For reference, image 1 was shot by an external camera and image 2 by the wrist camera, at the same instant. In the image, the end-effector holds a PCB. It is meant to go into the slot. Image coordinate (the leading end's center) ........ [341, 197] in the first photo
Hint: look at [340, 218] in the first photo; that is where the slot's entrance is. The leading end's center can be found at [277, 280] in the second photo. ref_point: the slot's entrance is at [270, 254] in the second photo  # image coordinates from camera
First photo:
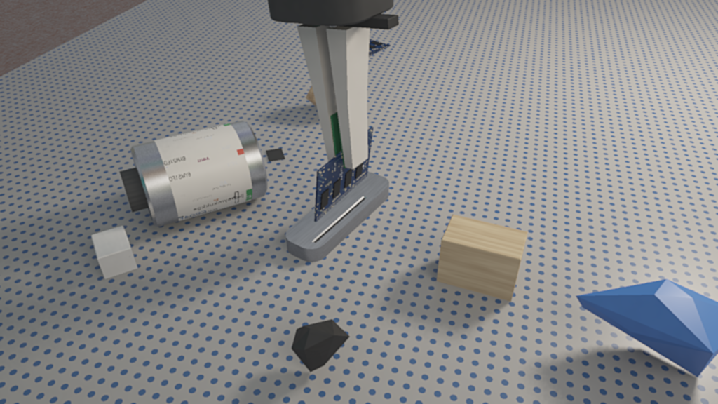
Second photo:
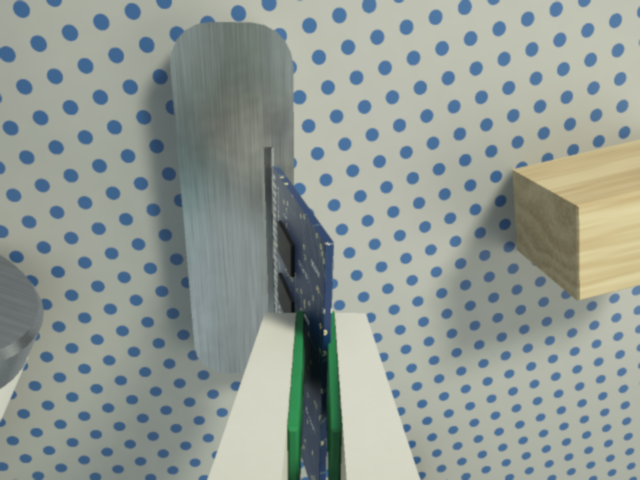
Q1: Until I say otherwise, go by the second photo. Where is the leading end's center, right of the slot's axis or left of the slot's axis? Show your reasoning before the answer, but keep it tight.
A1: Leading end at [277, 280], slot at [270, 254]
Gap along the axis ≈ 19.2 mm
Pushed straight in, it lands at [273, 252]
Its miss has a component of 3.6 px right
Scale that way ≈ 3.31 px/mm
Offset = 3.6 / 3.31 = 1.1 mm
=> right
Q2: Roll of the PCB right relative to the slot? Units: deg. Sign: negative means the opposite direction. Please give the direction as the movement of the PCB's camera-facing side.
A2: 0
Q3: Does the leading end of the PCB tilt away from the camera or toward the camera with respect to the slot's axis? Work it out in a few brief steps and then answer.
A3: Leading end at [277, 280]
30 mm back along its center line: [304, 344]
If it were straight, that would be at [285, 341]
The difference has a component of 6.5 px away from the camera
At about 3.86 px/mm, that's 6.5 / 3.86 = 1.7 mm
Its back end leans asin(1.7 / 30) = 3° that way, so its leading end points toward the camera
=> toward
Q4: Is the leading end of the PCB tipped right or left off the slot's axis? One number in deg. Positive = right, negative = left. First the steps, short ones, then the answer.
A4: Leading end at [277, 280]
30 mm back along its center line: [304, 344]
If it were straight, that would be at [285, 341]
The difference has a component of 19.0 px right
At about 4.54 px/mm, that's 19.0 / 4.54 = 4.2 mm
Its back end leans asin(4.2 / 30) = 8° that way, so its leading end points left
=> -8
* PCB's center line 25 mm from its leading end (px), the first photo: [344, 172]
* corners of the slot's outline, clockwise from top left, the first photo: [313, 240], [363, 197], [365, 198], [316, 241]
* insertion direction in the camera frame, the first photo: [0.00, 0.80, 0.60]
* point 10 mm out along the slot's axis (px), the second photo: [271, 268]
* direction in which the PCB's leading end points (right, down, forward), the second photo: [-0.27, -0.40, 0.87]
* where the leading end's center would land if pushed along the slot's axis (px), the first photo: [342, 218]
